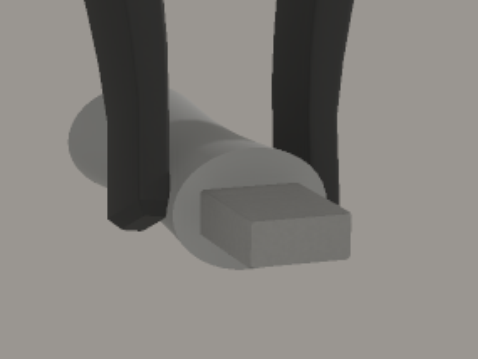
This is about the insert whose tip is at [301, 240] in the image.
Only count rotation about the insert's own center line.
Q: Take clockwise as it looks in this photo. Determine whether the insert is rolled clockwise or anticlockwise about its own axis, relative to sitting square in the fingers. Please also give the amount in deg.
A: Anticlockwise, 8°

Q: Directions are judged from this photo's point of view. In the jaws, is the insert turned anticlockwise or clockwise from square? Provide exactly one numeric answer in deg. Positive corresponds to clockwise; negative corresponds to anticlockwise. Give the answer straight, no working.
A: -8
